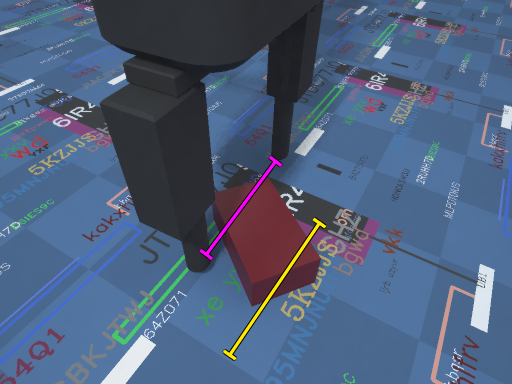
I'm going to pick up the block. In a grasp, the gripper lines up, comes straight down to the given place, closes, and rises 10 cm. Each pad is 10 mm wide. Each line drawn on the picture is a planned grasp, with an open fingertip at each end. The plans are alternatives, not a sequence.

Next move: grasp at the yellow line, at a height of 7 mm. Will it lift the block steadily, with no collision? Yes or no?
No

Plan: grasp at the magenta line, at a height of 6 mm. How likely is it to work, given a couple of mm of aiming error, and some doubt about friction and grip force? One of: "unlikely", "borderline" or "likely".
unlikely
